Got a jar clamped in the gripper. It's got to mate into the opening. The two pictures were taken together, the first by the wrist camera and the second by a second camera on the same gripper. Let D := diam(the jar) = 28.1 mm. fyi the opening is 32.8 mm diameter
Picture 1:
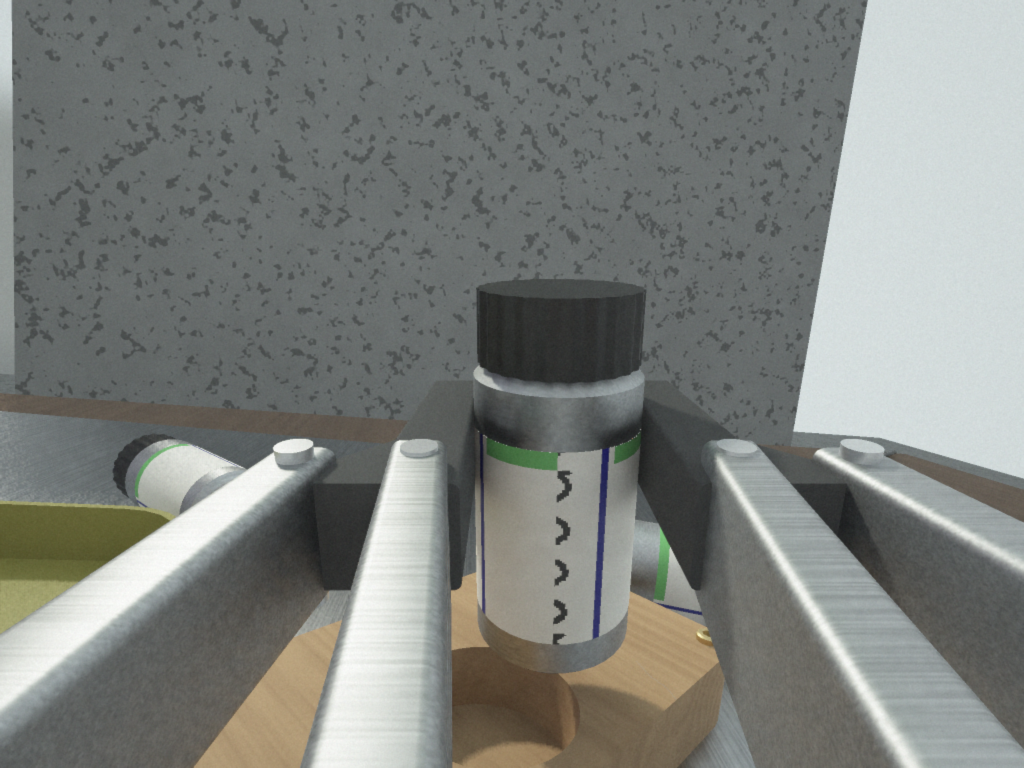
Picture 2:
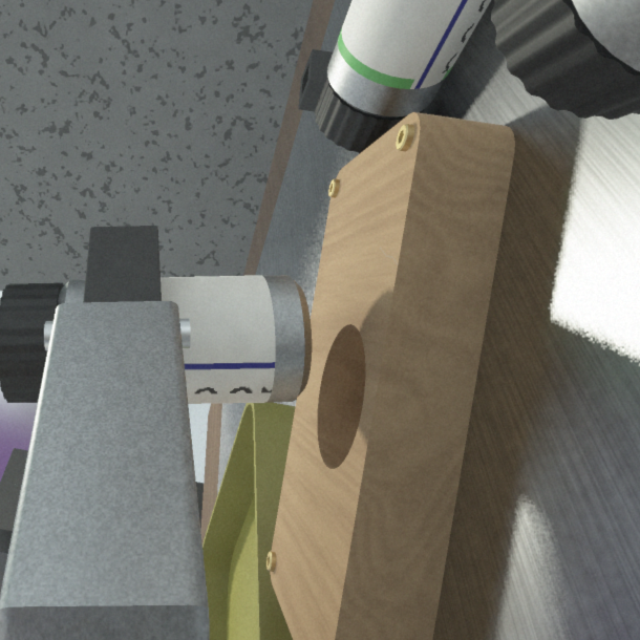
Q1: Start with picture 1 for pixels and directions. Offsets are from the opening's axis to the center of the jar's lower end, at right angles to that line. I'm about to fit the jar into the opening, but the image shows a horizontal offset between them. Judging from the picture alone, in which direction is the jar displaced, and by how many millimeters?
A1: Right, 9.6 mm.
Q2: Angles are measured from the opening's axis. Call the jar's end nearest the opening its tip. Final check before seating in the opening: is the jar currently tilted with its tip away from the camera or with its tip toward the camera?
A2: It is tilted with its tip 10° away from the camera.
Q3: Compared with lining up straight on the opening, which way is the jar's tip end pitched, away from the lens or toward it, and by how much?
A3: Away from the lens, 10°
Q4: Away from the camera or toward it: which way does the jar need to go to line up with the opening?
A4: toward
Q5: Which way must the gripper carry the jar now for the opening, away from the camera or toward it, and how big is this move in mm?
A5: Toward the camera, 6.9 mm.
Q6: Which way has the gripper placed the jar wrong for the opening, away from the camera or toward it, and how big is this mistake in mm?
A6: Away from the camera, 6.9 mm.
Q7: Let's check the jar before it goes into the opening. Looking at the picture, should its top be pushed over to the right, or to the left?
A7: Right
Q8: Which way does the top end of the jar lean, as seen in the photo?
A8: Left
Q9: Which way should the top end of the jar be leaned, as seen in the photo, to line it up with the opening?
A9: Right
